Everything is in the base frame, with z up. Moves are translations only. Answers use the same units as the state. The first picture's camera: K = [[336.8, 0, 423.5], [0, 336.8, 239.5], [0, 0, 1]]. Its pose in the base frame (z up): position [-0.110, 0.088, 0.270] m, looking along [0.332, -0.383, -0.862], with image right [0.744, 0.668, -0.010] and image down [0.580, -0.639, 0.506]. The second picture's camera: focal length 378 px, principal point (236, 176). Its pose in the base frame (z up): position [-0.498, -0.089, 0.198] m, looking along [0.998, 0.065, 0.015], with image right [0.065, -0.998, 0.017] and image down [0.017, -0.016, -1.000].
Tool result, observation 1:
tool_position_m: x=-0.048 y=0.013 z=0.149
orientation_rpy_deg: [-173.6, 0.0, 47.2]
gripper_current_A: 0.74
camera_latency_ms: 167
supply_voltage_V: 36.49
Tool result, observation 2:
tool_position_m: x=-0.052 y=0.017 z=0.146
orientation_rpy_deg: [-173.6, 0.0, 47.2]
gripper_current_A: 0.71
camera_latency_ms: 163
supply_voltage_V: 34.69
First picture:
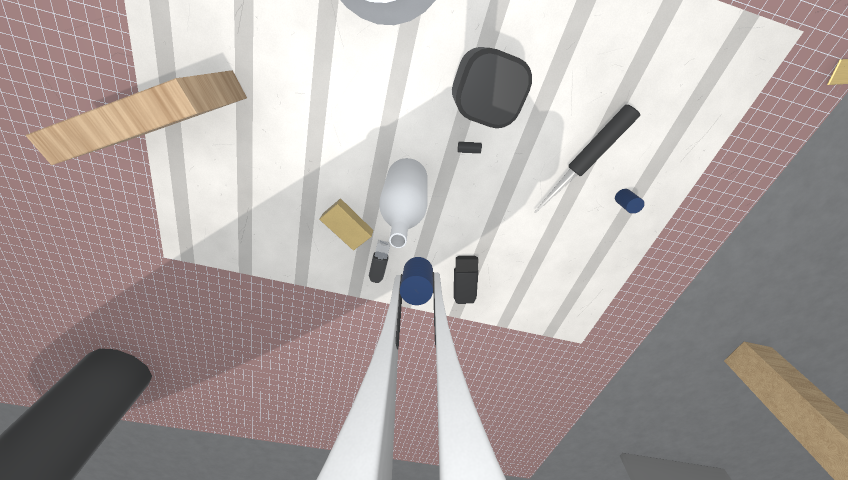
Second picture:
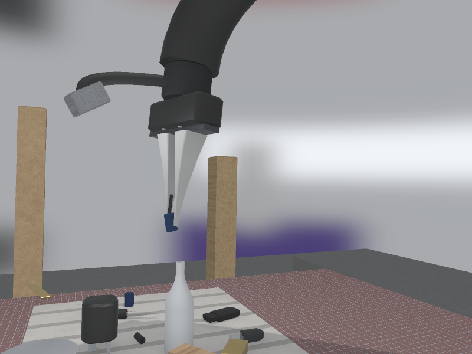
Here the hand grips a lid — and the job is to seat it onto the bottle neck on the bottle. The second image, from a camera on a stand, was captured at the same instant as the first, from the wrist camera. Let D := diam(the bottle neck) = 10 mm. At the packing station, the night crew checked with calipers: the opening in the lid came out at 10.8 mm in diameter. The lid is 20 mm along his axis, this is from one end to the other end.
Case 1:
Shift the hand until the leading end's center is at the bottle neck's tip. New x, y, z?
x=-0.058 y=0.005 z=0.110
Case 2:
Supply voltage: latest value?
34.69 V
